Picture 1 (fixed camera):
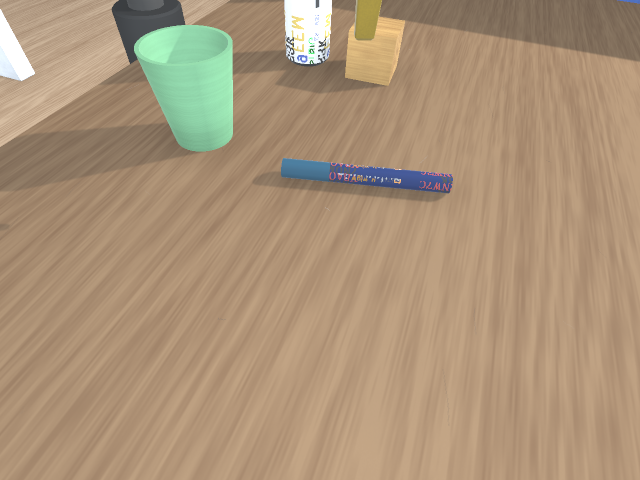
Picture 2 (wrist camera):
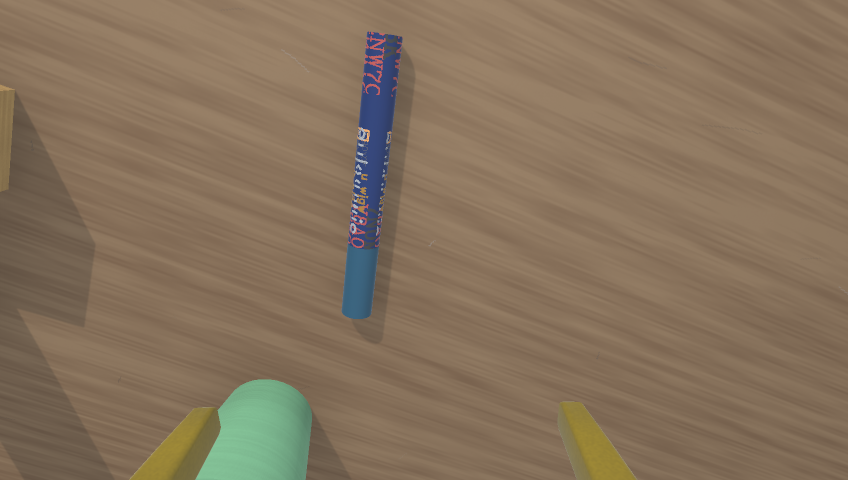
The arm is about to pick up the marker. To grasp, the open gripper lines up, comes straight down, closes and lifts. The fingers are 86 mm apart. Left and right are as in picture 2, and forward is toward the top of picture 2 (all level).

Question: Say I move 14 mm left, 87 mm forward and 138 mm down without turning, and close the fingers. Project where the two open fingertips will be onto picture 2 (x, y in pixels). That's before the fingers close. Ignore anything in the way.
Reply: (278, 53) and (467, 50)

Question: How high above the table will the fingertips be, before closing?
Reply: 4 mm

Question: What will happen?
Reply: It's held firmly, and lifts cleanly.

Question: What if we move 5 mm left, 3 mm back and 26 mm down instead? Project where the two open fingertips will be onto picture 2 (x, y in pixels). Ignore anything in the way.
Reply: (237, 365) and (518, 361)
